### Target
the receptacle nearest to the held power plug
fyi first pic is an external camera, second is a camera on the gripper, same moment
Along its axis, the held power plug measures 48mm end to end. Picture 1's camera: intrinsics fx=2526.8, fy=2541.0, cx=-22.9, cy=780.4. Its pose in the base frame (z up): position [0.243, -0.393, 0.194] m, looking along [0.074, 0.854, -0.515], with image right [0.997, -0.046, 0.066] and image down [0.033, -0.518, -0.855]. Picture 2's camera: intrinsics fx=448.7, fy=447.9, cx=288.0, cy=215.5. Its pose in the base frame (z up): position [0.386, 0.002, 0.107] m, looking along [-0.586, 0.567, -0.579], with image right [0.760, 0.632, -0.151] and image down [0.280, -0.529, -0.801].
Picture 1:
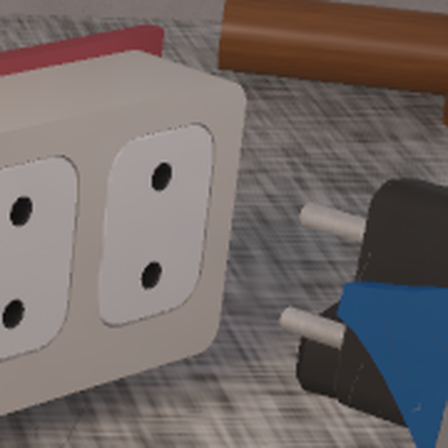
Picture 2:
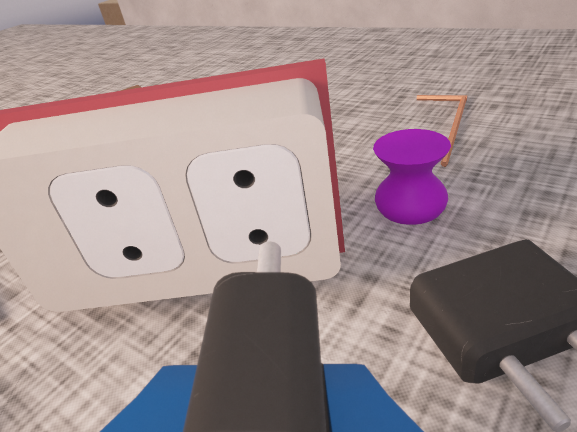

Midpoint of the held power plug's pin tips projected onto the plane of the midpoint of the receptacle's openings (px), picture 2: (272, 206)
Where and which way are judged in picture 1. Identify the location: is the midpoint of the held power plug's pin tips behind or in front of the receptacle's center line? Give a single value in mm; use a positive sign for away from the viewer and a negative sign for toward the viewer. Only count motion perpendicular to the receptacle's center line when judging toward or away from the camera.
5.1
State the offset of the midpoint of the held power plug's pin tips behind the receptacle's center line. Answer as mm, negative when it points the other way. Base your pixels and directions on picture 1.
5.1
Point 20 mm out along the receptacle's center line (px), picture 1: (235, 257)
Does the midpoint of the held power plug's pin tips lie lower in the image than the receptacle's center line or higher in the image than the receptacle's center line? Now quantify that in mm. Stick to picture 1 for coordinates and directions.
2.5 mm higher
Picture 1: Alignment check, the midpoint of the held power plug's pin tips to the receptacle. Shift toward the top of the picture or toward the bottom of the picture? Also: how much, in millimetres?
2.5 mm down
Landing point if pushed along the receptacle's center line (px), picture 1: (177, 220)
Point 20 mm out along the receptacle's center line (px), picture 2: (247, 258)
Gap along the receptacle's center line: 29.5 mm
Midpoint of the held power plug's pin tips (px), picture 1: (295, 266)
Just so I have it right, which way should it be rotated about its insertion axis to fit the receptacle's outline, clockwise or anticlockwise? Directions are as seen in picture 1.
Anticlockwise
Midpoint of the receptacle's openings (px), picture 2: (251, 209)
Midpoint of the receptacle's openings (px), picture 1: (156, 226)
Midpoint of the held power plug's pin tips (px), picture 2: (270, 284)
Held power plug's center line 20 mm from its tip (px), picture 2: (266, 361)
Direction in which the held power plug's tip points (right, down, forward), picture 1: [-0.68, -0.37, 0.64]
